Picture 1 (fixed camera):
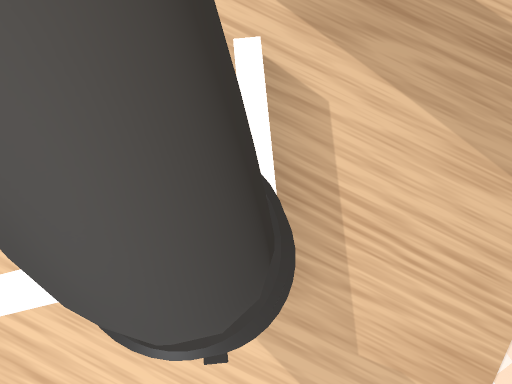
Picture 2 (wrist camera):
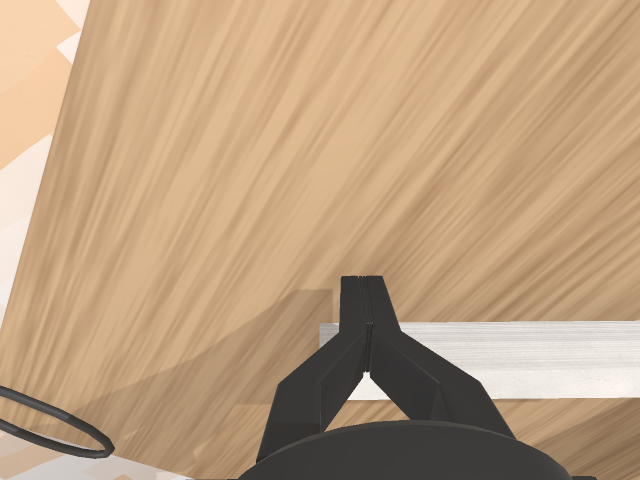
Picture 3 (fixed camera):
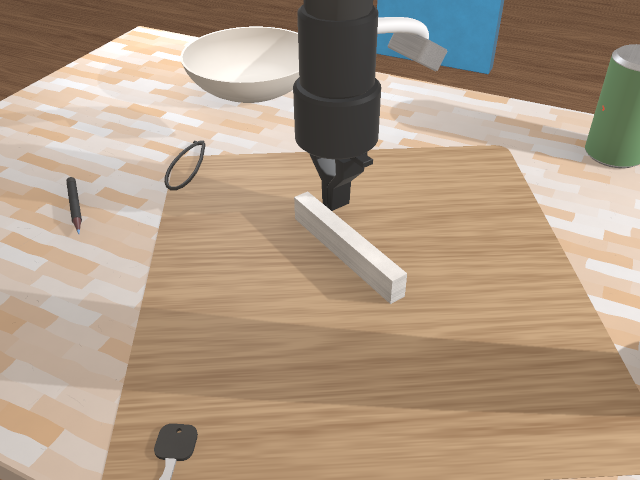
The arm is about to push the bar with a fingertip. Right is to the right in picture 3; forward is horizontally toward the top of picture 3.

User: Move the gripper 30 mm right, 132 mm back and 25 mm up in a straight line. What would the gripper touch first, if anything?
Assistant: The bar
